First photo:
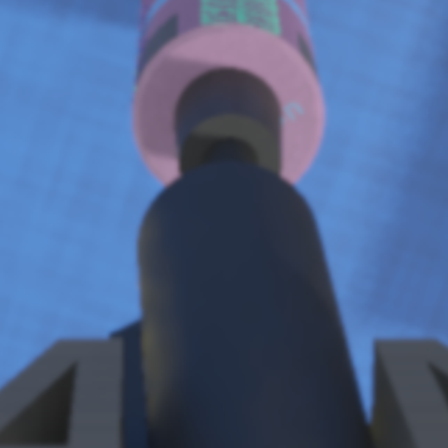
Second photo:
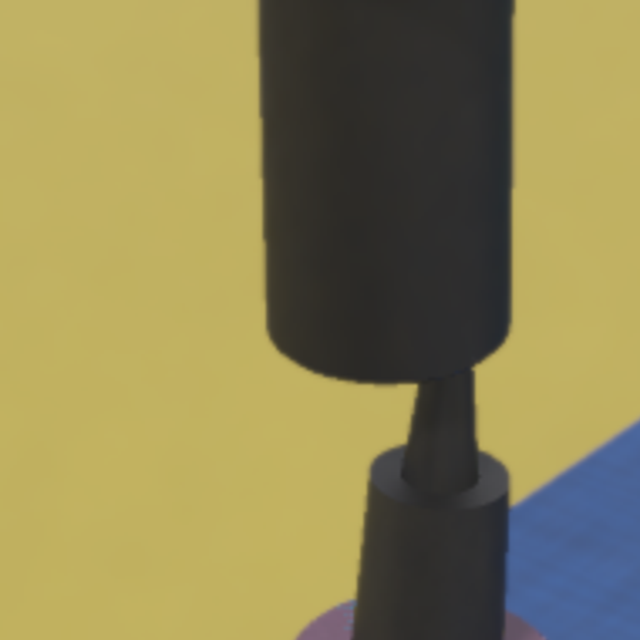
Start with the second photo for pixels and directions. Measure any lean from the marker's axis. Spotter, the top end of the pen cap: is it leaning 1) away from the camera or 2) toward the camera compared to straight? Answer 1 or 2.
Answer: 2
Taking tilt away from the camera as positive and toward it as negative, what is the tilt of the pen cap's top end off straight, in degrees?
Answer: -2°
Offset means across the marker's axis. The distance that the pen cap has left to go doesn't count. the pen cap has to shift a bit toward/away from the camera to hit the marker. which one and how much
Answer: toward, 1 mm
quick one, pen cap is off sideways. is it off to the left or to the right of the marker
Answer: to the left
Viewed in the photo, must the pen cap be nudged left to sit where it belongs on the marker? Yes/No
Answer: No
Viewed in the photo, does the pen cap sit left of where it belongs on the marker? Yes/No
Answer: Yes
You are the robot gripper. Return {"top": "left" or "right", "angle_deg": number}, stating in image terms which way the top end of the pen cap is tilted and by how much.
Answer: {"top": "left", "angle_deg": 4}
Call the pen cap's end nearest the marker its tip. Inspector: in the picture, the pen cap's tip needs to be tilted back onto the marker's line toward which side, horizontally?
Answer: Left
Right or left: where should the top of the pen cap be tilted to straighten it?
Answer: right
